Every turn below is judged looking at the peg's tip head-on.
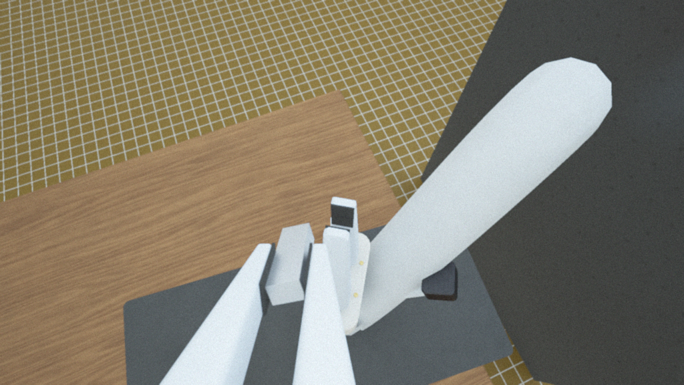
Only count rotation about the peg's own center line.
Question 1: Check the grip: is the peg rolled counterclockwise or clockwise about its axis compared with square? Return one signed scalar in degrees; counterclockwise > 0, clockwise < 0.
-13
